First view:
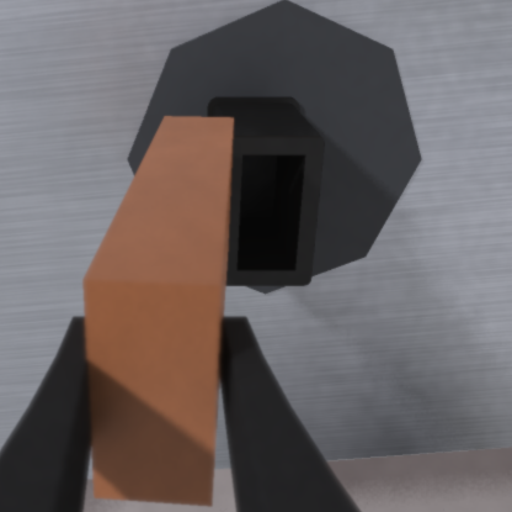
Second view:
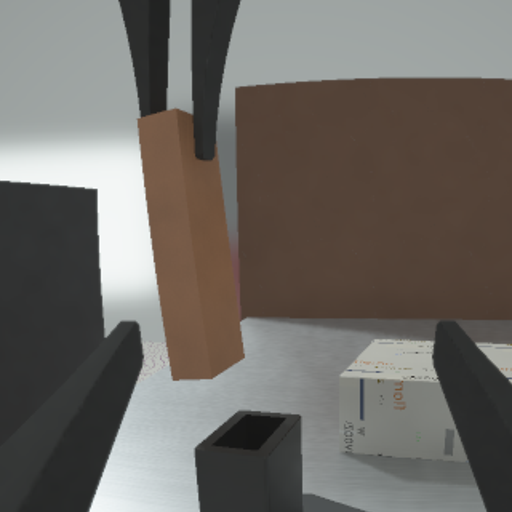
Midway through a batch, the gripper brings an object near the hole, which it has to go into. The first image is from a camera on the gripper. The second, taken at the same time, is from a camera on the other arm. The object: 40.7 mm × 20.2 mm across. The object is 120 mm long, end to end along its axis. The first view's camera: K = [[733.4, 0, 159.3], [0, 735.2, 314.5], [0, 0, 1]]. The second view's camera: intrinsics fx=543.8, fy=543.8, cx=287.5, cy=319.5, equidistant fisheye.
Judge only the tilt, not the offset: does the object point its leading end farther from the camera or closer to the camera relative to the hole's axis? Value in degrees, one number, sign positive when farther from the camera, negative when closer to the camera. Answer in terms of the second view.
-2

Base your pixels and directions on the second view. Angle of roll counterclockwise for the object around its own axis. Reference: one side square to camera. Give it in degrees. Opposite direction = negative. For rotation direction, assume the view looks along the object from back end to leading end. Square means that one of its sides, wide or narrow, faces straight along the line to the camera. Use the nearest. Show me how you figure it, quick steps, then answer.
Across its leading end, its midline runs from (192, 369) to (229, 367)
Square to the camera, that would run from (189, 371) to (231, 365)
So it's rolled about 27° clockwise
So: -27

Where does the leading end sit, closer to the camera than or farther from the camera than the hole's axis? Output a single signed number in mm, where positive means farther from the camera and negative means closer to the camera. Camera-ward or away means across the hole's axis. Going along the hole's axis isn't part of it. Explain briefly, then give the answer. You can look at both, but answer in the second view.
The second view: leading end at (210, 368), hole at (251, 430)
The first view: leading end at (197, 185), hole at (270, 214)
Let g be the gap along the axis, d the offset away from the second view's camera, and s the offset to the right in the second view
s ≈ -17.3 mm
In the second view it looks 30.6 mm out along the axis: 0.93 g + 0.36 d + 0.01 s = 30.6
In the first view it looks -17.1 mm out along the axis: 0.34 g - 0.94 d + 0.03 s = -17.1
Solving: g = 23.0 mm, d = 26.0 mm
So: +26.0

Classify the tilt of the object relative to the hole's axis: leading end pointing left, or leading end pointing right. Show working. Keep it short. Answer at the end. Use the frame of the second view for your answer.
Leading end at (210, 368)
50 mm back along its center line: (195, 265)
If it were straight, that would be at (205, 264)
The difference has a component of 10.5 px left
At about 2.12 px/mm, that's 10.5 / 2.12 = 5.0 mm
Its back end leans asin(5.0 / 50) = 6° that way, so its leading end points right
So: Right
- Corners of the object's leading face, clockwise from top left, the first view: (164, 116), (233, 117), (228, 249), (164, 246)
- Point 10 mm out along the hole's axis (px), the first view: (274, 224)
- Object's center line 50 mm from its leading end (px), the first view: (185, 243)
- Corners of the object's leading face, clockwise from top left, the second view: (172, 380), (209, 359), (245, 357), (211, 379)
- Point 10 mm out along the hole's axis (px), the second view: (250, 409)
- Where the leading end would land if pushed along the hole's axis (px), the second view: (213, 413)
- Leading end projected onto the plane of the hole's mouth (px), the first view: (194, 165)
